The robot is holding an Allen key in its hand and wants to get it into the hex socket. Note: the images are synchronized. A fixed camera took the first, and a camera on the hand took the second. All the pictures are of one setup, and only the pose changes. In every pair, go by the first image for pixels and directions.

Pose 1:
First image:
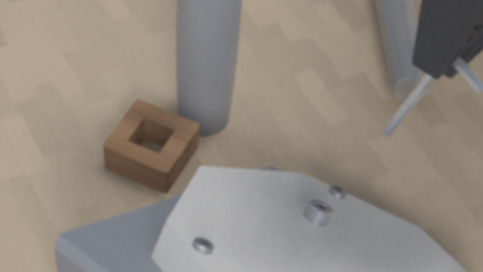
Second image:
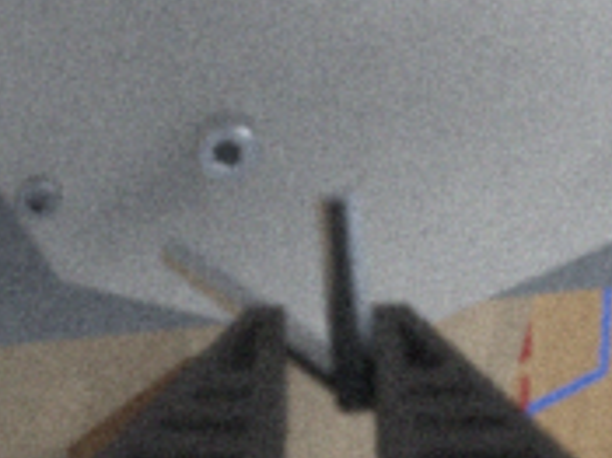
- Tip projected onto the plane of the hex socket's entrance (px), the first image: (343, 214)

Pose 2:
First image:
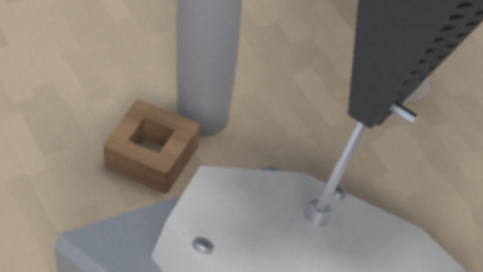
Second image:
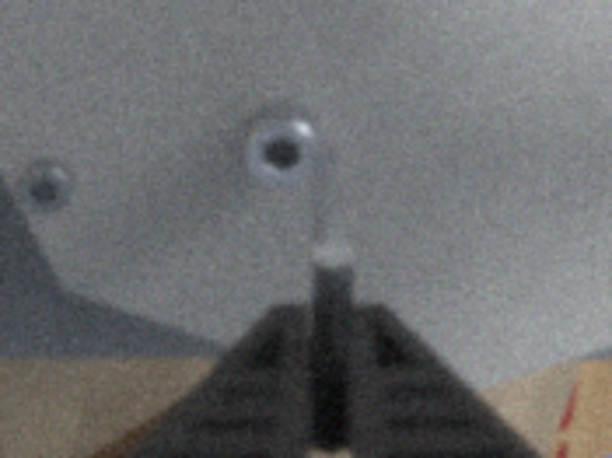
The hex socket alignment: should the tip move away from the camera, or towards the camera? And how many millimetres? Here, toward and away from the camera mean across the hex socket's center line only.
Away, 5 mm
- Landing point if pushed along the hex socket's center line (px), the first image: (318, 211)

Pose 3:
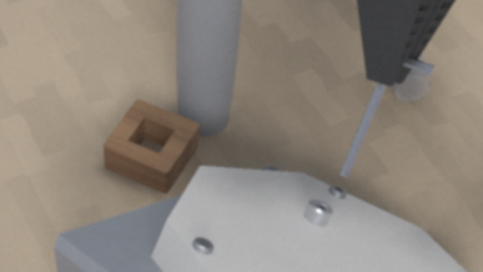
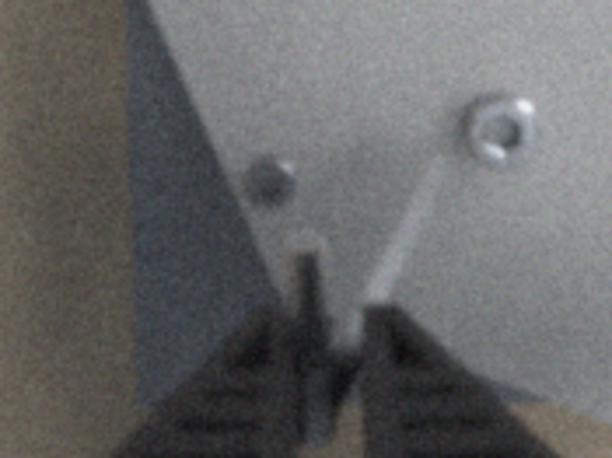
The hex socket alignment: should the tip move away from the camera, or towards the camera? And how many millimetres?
Towards, 8 mm
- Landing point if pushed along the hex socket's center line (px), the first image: (331, 199)

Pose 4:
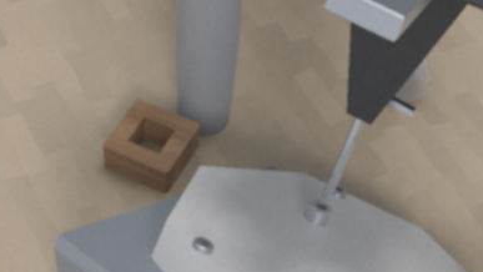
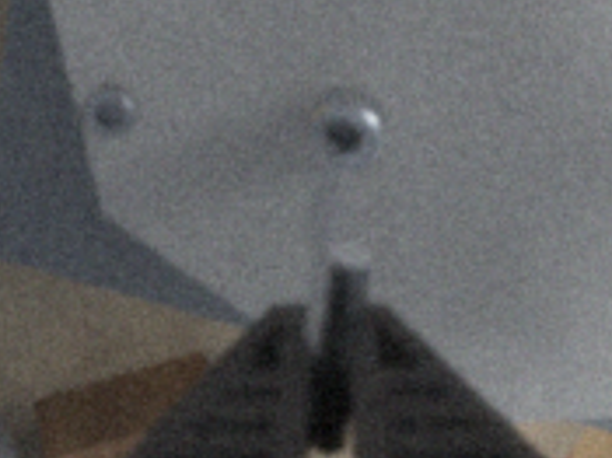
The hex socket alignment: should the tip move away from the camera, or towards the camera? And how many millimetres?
Towards, 2 mm
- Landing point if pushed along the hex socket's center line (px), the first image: (322, 204)

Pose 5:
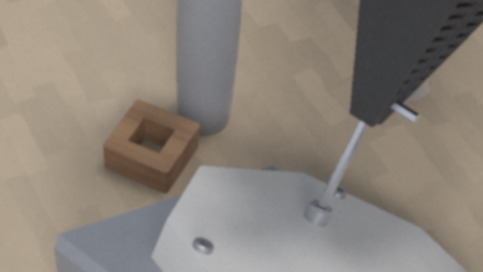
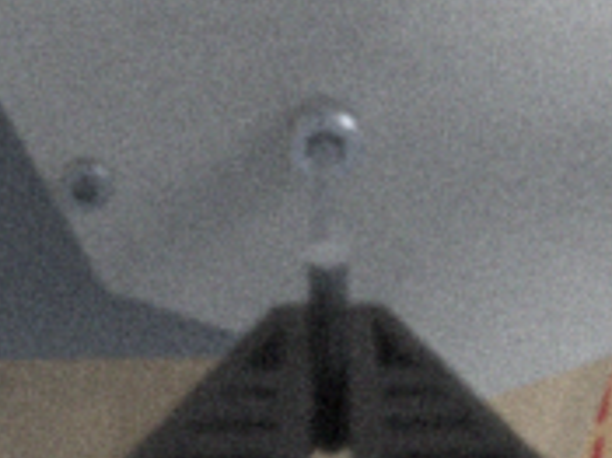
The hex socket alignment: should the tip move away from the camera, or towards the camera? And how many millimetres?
0 mm
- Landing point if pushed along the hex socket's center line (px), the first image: (321, 206)
